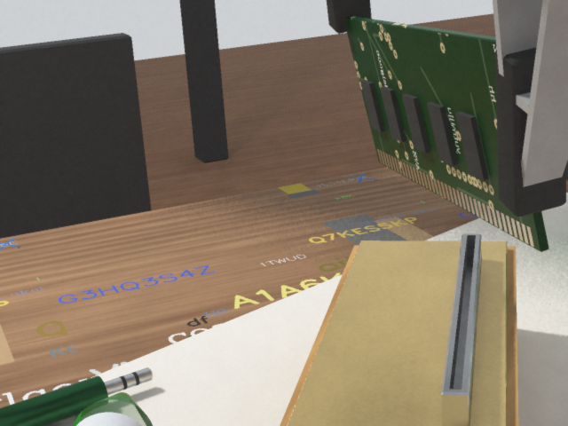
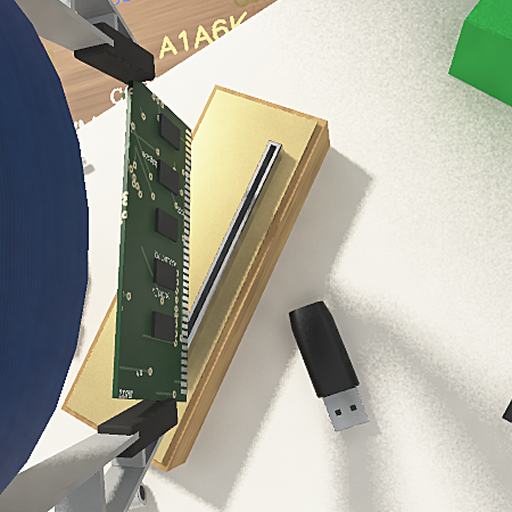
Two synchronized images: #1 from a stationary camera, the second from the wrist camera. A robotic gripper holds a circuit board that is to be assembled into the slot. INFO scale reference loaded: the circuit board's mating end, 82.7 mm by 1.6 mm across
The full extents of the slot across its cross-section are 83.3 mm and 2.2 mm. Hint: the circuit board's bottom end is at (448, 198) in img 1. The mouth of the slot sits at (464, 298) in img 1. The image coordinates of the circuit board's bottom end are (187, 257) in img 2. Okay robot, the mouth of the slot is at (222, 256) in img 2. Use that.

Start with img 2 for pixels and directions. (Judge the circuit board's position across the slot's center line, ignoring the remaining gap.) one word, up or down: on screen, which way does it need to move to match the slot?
up

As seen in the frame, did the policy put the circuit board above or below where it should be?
Below

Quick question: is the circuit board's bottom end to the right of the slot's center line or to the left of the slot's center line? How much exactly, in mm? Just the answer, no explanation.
Left, 5.5 mm

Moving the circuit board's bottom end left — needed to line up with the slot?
No

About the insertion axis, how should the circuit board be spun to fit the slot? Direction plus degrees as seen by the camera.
CW 26°

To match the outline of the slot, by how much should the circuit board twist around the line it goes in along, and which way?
Clockwise, 26°.

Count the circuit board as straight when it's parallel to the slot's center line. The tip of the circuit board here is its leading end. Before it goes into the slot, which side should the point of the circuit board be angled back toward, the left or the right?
It should be angled back toward the left.

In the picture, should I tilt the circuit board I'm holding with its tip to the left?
Yes

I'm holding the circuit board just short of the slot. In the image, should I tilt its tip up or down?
Up

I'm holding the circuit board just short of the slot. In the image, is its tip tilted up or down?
Down
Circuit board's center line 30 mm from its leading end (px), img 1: (415, 56)
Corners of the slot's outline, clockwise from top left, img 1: (466, 237), (475, 237), (461, 386), (449, 385)
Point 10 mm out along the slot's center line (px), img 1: (464, 256)
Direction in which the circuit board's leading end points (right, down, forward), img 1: [0.26, 0.92, 0.28]
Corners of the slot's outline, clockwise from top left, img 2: (269, 148), (275, 150), (174, 368), (168, 365)
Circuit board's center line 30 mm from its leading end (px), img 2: (136, 230)
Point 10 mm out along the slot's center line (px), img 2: (216, 250)
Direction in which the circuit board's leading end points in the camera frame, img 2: [0.46, 0.25, 0.85]
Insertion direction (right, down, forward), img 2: [0.30, 0.21, 0.93]
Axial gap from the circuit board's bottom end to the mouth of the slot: 25.2 mm
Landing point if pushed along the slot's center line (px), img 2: (206, 271)
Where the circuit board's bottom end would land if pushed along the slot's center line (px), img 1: (450, 311)
